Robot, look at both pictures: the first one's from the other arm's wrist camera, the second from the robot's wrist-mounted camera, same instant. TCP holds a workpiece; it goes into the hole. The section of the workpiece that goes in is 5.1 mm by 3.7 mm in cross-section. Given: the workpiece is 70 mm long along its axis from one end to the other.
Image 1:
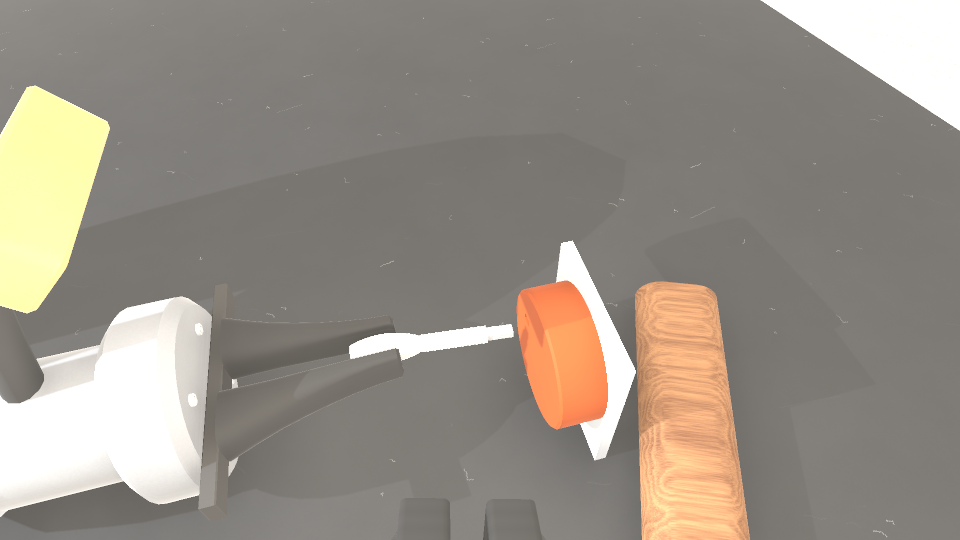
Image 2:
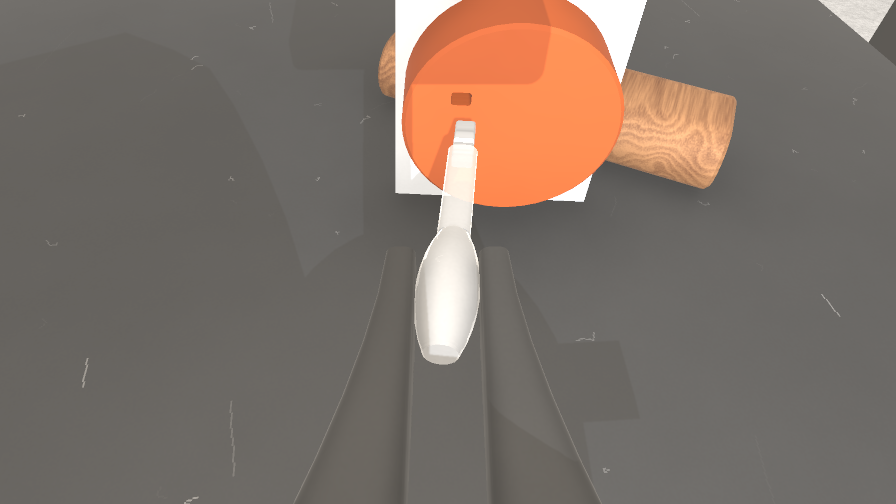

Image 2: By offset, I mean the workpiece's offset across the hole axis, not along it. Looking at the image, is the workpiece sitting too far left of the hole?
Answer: No

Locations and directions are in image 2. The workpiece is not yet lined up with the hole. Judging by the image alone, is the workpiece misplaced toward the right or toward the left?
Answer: Toward the right

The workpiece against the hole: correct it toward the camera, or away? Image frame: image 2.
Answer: toward the camera

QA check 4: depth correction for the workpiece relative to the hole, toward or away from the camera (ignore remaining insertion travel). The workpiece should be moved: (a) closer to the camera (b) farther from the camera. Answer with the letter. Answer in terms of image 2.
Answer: a

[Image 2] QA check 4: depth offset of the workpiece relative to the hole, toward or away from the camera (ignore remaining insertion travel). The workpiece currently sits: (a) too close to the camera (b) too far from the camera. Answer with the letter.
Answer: b

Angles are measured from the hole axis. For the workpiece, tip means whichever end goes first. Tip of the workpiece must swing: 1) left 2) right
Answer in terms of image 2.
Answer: 1

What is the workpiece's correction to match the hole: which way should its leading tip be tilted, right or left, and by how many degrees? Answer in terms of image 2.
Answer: Left, 5 degrees

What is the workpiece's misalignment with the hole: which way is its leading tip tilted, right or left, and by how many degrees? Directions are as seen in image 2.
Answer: Right, 5 degrees
